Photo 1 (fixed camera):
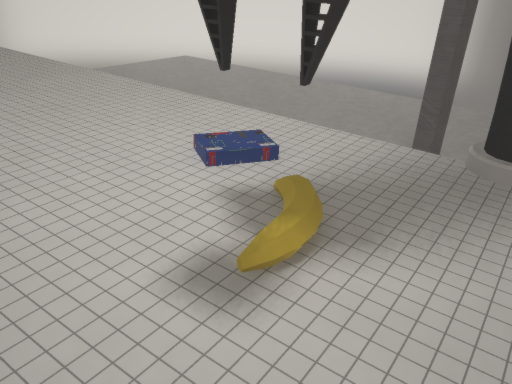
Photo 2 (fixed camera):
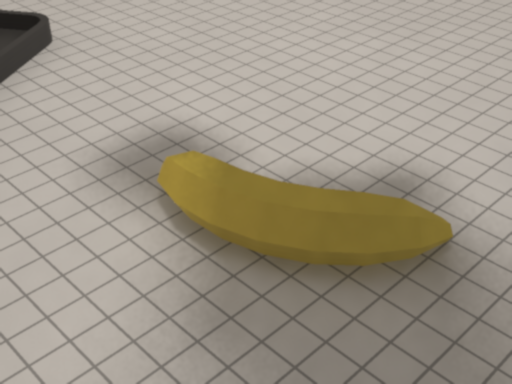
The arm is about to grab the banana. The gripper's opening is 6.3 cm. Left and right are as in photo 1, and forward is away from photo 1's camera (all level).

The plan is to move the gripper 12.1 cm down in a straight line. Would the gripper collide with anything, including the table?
Yes.
